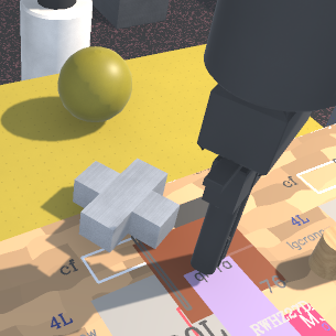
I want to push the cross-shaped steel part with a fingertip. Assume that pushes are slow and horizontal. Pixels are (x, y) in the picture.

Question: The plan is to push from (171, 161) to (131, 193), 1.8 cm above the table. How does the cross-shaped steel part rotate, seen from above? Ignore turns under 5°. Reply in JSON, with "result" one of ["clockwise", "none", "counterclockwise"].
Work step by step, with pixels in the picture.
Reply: In the picture, it goes mostly left.
The center of mass is at (124, 203). Projected to the push's height, it's at (124, 198).
The push's line passes through the center of mass.
Pushing left, through the center of mass, slides it with almost no turn.
Answer: {"result": "none"}
